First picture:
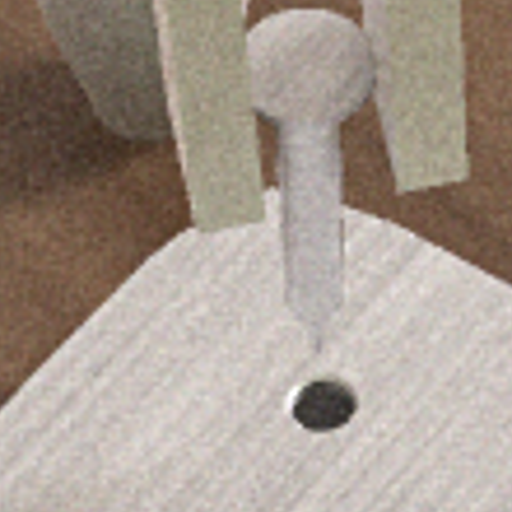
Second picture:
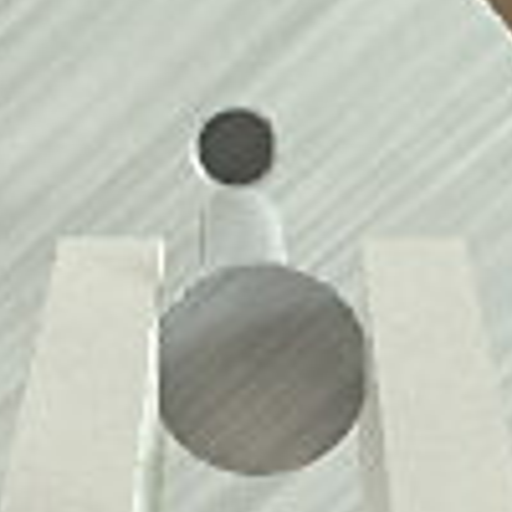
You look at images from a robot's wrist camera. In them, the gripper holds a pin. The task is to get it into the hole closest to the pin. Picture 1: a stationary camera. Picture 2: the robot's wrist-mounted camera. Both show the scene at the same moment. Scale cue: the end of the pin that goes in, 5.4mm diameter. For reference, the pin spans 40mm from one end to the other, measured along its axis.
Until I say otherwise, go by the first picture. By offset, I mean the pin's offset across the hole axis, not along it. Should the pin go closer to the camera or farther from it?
Farther
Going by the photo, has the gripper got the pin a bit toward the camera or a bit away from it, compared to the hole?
A bit toward the camera, 1.9 mm.
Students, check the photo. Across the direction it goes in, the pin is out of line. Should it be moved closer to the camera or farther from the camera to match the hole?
Farther
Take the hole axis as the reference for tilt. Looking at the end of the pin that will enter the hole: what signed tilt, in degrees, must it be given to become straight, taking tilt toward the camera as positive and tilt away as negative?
4°
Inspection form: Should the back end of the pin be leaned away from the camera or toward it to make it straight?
The back end should be leaned 4° away from the camera.
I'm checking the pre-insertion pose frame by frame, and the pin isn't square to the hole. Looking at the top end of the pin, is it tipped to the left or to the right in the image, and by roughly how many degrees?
To the right, about 3°
